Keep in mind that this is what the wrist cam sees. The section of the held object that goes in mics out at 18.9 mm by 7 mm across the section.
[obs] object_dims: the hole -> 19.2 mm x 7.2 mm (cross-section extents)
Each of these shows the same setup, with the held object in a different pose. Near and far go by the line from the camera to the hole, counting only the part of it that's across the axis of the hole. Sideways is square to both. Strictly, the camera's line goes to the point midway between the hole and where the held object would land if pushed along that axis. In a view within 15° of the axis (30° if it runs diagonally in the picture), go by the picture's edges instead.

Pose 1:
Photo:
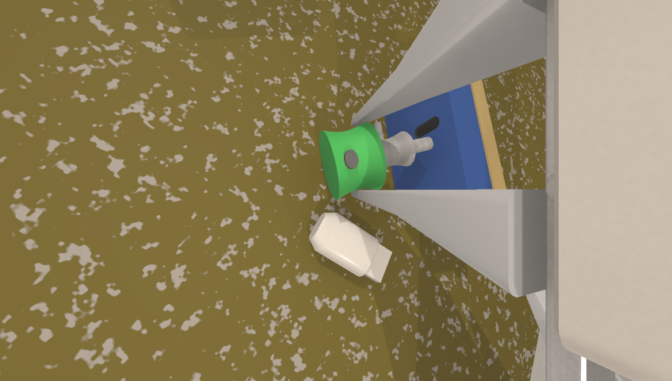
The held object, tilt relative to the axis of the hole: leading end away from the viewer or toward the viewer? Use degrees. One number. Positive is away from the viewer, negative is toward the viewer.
-10
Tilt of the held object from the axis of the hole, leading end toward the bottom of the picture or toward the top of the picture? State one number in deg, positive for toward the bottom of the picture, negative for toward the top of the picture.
-17
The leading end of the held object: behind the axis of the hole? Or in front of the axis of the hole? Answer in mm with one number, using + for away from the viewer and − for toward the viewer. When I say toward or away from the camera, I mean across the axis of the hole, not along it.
-5.1
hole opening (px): (426, 127)

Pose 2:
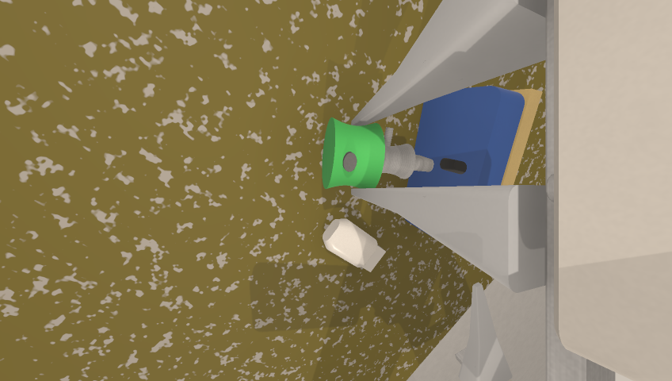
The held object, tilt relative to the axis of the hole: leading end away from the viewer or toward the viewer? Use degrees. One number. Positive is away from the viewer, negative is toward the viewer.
-13
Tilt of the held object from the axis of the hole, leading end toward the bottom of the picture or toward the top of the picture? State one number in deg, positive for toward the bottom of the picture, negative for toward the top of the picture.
2
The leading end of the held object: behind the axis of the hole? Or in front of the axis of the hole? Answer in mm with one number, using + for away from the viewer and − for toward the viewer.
2.3
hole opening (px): (452, 165)

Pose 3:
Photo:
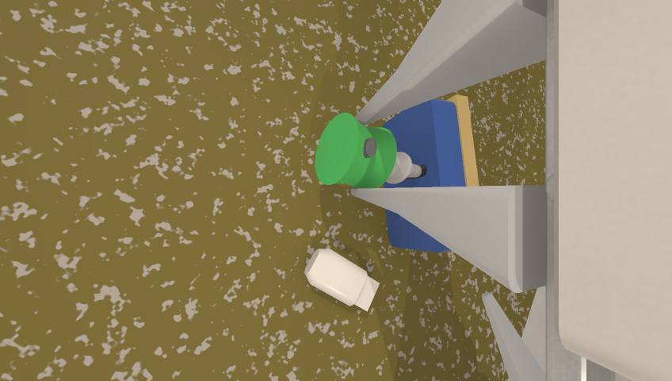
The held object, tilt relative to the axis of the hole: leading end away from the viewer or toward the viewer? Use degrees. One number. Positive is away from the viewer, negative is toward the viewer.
8
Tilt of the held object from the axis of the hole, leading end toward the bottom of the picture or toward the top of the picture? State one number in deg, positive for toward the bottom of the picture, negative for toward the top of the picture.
11
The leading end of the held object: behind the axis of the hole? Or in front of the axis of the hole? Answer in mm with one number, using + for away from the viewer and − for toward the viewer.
1.9
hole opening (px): (415, 172)

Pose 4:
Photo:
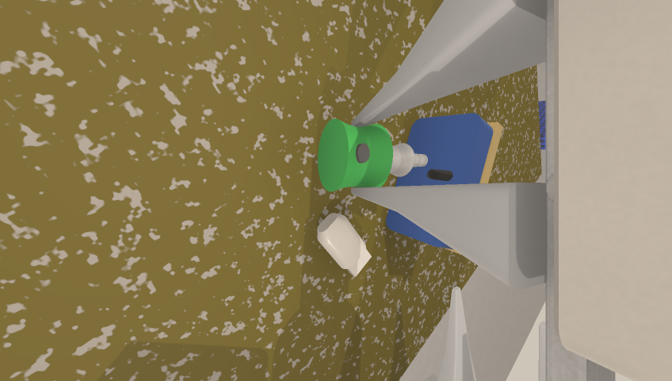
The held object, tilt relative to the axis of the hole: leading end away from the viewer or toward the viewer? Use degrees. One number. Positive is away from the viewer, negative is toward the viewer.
-7
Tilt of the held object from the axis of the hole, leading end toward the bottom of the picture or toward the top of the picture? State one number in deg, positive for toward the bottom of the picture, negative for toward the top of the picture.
-17
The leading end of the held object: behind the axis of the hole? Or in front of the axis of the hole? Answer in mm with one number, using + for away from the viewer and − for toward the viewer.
-2.9
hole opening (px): (439, 174)

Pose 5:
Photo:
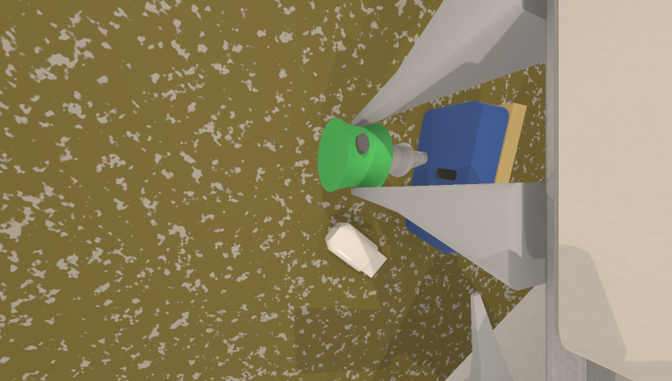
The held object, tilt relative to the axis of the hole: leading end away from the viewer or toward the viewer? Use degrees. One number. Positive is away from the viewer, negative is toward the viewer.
8
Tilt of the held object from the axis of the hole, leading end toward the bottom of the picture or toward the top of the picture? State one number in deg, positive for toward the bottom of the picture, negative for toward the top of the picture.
-3
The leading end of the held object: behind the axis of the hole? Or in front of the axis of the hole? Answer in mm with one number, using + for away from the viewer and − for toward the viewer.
-0.5
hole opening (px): (445, 174)

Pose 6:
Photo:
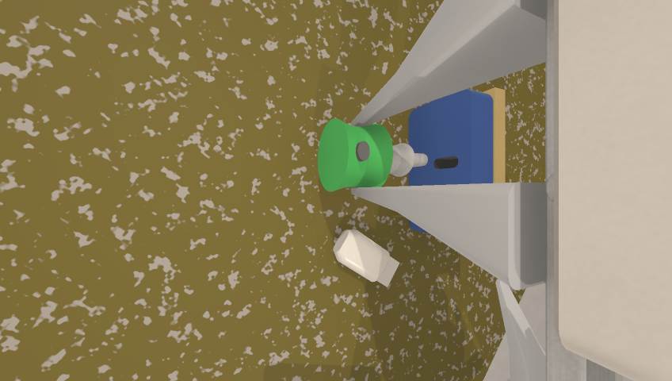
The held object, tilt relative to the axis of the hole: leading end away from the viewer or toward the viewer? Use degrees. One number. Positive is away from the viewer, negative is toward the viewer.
0
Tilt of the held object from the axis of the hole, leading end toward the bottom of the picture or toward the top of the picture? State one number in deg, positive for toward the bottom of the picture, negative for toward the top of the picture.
0
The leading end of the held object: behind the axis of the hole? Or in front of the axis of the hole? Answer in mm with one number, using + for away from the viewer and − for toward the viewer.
0.0
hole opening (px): (445, 162)

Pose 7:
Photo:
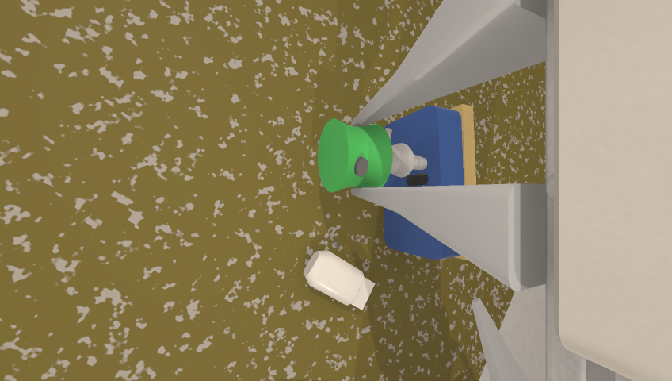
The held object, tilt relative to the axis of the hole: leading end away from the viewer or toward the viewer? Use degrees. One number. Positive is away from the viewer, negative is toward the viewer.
-2
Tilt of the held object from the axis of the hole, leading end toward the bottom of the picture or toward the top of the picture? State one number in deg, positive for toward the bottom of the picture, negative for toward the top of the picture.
0
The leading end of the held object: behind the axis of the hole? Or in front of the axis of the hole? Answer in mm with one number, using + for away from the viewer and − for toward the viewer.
-3.5
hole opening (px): (416, 179)

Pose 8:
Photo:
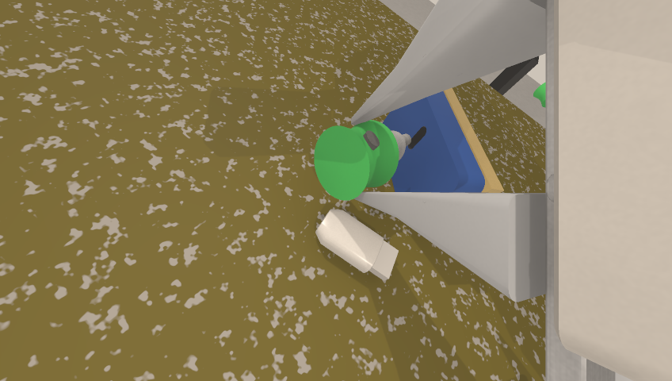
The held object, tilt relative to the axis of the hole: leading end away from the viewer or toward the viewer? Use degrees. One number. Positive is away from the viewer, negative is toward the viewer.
27
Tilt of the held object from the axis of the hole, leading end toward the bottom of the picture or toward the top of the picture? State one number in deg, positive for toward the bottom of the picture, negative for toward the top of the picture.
-15
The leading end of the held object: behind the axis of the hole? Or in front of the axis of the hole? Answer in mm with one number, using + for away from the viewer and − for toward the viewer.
-3.2
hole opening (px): (416, 138)
